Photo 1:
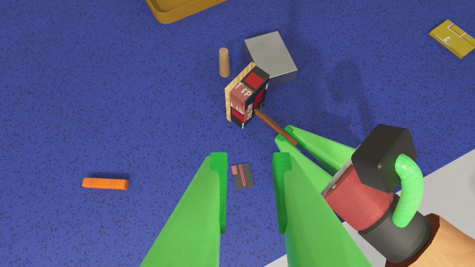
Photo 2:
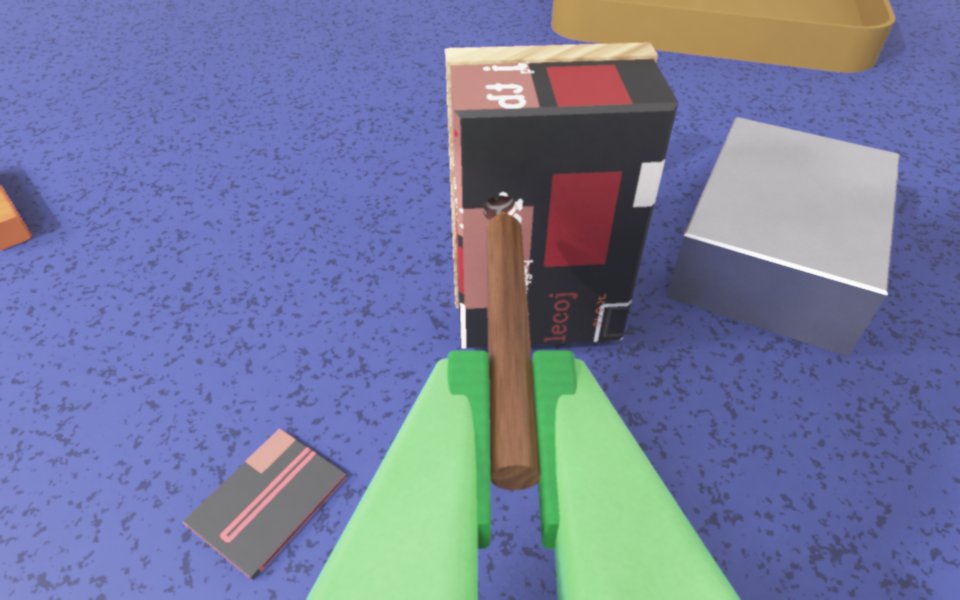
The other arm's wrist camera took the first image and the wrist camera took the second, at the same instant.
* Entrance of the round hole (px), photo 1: [249, 107]
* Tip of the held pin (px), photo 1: [254, 109]
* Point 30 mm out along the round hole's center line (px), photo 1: [268, 121]
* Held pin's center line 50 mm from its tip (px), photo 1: [286, 136]
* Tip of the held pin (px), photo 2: [503, 215]
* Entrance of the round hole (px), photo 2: [499, 209]
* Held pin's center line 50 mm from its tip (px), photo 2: [511, 397]
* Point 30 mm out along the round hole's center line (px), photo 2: [513, 297]
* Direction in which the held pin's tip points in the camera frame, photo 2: [0.00, -0.71, 0.70]
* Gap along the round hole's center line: 8.6 mm
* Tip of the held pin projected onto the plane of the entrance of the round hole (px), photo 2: [499, 192]
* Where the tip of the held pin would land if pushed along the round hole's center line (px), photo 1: [249, 105]

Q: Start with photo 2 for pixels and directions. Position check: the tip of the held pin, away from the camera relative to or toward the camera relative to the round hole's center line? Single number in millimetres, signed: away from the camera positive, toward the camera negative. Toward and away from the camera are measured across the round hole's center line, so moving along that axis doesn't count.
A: -4.8

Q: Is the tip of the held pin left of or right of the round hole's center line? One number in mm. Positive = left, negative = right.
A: -0.6

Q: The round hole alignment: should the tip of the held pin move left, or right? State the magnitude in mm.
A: Left, 0.6 mm

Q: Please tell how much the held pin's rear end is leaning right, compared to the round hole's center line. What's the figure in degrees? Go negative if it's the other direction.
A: -4

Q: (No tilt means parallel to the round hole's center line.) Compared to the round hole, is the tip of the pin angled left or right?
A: Right.

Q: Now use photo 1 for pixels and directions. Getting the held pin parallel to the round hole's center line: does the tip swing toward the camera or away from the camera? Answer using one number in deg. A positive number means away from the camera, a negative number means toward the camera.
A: -1
